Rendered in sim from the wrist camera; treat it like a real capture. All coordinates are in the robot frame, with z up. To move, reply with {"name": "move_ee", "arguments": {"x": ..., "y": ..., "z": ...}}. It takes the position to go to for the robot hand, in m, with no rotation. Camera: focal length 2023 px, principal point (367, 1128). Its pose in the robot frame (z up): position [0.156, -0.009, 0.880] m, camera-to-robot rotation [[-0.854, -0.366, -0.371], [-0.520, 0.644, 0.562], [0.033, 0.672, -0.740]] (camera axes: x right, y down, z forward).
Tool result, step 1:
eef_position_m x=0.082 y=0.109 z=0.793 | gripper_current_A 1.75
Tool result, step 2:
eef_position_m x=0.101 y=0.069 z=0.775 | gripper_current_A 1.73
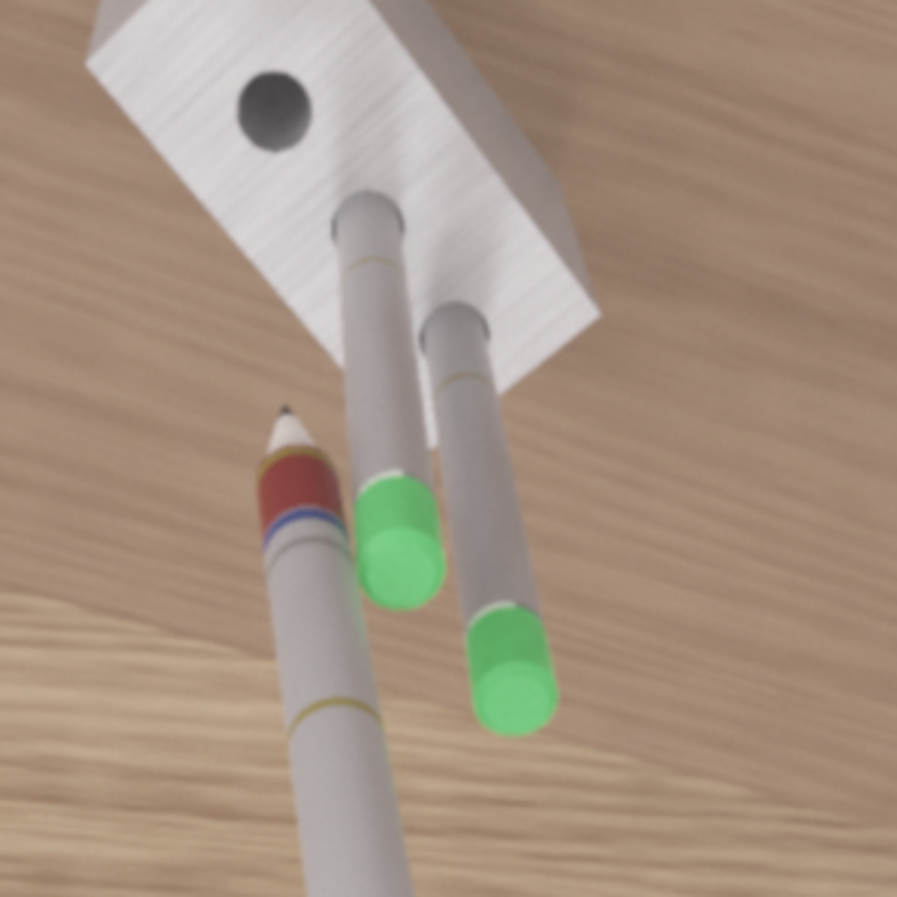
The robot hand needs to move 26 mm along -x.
{"name": "move_ee", "arguments": {"x": 0.075, "y": 0.069, "z": 0.775}}
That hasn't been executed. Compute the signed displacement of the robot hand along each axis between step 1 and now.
x=0.019 y=-0.040 z=-0.018
